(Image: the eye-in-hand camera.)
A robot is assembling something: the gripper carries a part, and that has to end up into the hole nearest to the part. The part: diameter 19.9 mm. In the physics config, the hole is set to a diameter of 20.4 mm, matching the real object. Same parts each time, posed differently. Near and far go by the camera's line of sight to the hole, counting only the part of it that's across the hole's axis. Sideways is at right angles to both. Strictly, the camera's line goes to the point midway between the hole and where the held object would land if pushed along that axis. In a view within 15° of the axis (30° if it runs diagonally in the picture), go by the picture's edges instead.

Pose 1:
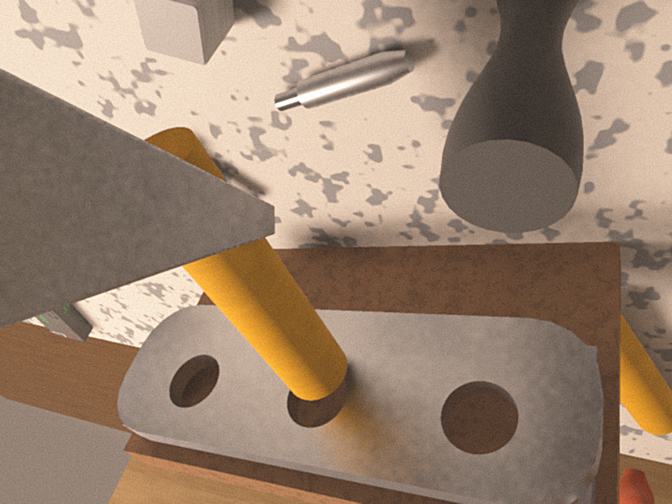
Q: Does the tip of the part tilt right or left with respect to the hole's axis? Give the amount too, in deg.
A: Left, 2°
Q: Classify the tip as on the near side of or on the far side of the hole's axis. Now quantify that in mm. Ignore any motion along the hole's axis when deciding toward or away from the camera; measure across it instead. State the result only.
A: Far side, 3.8 mm
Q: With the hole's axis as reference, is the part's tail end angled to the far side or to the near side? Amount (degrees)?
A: Far side, 1°
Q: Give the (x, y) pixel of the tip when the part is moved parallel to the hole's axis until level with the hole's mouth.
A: (322, 376)
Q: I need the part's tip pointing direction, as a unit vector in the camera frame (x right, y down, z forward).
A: [0.37, 0.65, 0.67]

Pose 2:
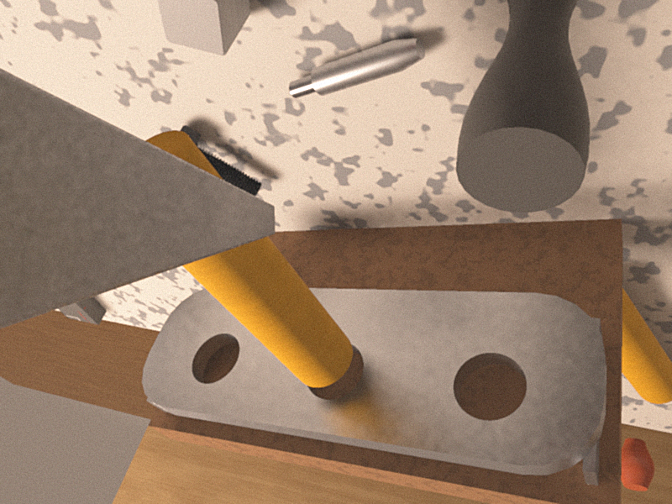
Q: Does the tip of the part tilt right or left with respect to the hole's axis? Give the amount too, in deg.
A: 0°
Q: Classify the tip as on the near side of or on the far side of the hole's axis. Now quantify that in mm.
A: 0.0 mm
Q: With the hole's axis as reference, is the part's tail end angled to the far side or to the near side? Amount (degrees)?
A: 0°
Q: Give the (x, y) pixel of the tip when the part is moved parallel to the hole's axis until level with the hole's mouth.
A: (334, 369)
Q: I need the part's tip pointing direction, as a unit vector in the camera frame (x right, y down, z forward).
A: [0.39, 0.59, 0.71]

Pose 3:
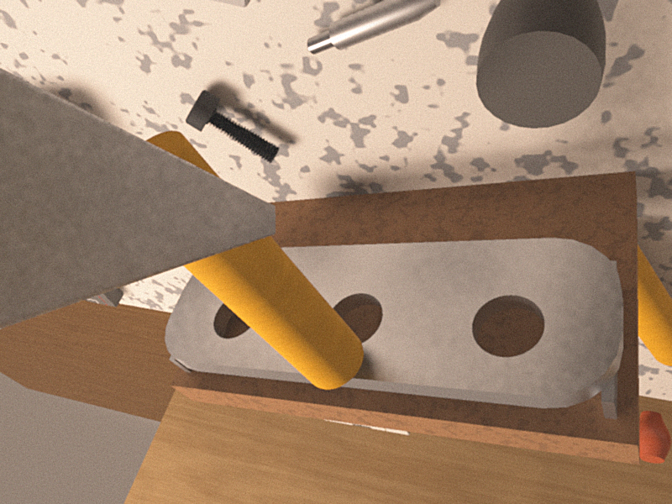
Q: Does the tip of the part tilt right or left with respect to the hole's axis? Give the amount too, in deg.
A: Right, 1°
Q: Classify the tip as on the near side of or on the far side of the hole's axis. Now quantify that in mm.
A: Near side, 10.9 mm
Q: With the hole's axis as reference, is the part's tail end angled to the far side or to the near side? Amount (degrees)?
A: Far side, 2°
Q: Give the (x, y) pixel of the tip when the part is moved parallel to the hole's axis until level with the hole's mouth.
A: (340, 365)
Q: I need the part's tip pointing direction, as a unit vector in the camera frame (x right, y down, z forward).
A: [0.45, 0.59, 0.67]

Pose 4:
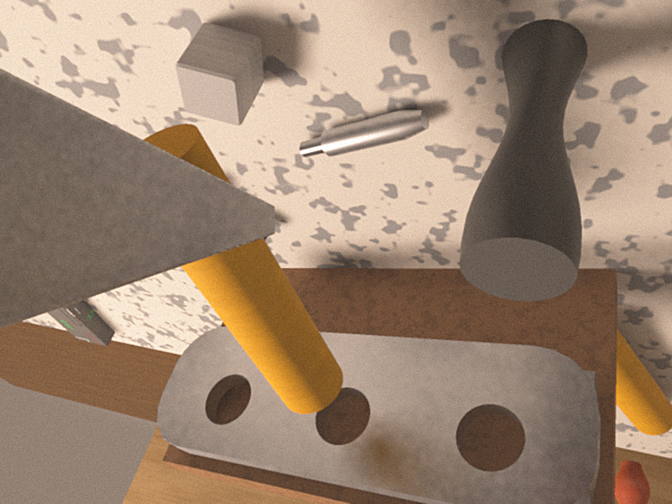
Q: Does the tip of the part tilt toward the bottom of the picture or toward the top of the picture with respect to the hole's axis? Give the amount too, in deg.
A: Down, 7°
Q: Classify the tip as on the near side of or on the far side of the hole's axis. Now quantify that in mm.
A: Near side, 2.5 mm
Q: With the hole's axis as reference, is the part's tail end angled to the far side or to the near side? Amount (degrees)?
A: Far side, 5°
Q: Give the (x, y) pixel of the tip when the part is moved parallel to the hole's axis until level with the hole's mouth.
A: (347, 419)
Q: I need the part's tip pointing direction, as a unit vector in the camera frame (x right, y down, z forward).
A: [0.35, 0.70, 0.62]

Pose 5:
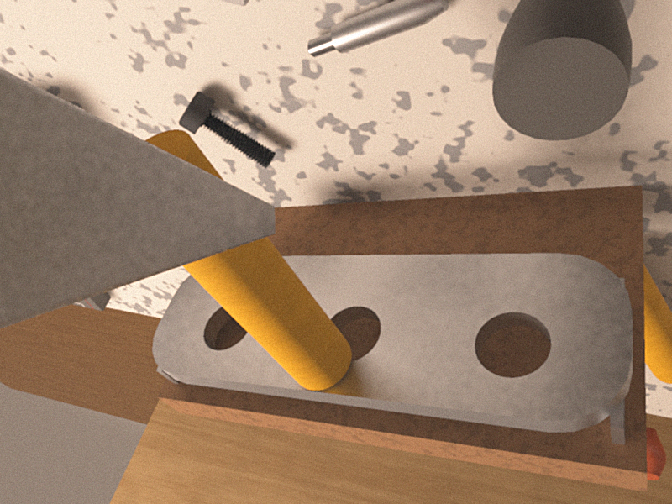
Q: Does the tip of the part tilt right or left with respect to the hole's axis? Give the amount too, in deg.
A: 0°
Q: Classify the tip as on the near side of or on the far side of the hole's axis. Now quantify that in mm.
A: Near side, 1.7 mm
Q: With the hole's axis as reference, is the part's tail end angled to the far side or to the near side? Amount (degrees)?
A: 0°
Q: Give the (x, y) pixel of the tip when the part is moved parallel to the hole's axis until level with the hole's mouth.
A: (322, 361)
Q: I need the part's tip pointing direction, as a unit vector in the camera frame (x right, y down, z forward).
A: [0.39, 0.60, 0.70]

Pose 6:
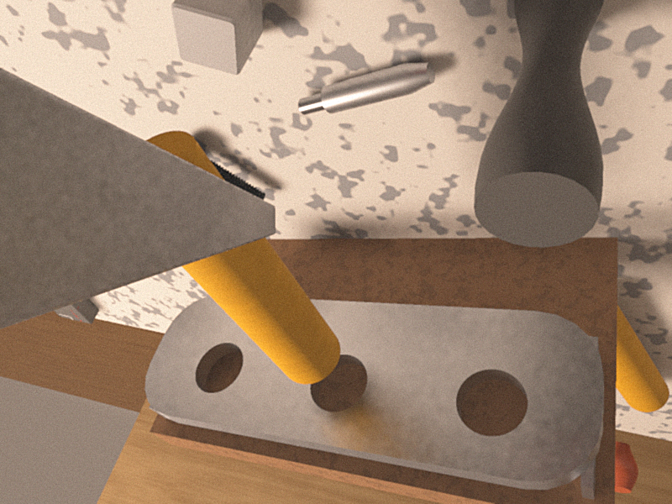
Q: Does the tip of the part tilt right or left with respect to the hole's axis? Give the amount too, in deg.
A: Left, 1°
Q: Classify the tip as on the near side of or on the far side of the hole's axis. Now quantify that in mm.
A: Far side, 4.8 mm
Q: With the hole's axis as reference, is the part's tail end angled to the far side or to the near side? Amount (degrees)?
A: Near side, 2°
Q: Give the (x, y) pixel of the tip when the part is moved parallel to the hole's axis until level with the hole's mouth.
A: (328, 374)
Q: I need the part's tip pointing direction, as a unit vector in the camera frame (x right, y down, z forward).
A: [0.34, 0.58, 0.74]

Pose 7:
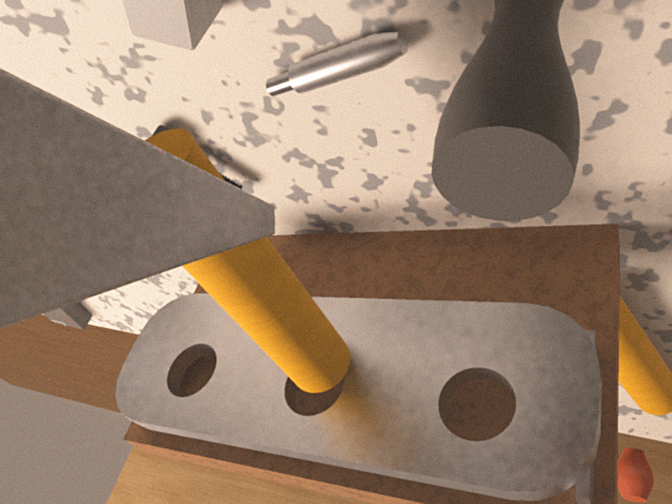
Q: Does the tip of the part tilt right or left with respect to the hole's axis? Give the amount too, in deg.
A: Left, 2°
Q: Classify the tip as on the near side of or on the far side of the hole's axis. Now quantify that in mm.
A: Far side, 3.4 mm
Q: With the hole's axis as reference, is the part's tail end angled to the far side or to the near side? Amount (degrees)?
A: Far side, 1°
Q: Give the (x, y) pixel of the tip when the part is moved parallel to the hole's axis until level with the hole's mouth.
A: (321, 363)
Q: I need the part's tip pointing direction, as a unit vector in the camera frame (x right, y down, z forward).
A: [0.38, 0.61, 0.69]

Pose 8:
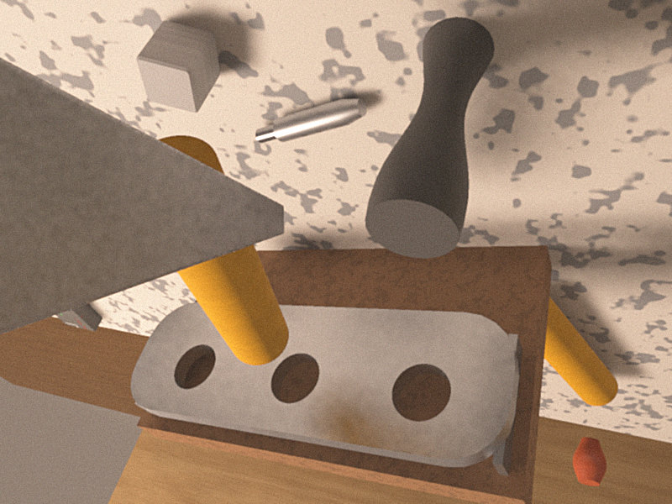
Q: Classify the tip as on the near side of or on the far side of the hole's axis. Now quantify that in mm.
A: Near side, 2.4 mm
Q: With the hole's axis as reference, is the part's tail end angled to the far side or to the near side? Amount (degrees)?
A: Near side, 19°
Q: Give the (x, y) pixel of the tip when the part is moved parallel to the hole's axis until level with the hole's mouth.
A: (301, 377)
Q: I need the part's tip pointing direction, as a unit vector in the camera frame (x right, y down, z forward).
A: [0.09, 0.51, 0.86]
